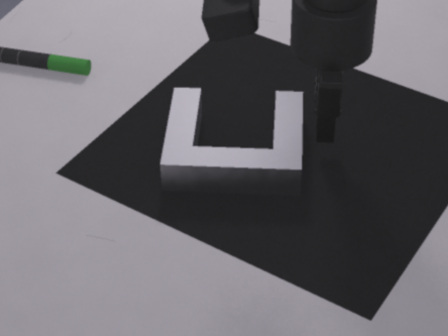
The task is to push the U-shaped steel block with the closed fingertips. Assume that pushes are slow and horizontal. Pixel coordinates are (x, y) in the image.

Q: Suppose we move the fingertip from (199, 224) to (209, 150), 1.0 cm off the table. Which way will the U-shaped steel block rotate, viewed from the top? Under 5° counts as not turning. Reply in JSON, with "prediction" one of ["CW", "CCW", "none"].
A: {"prediction": "CW"}
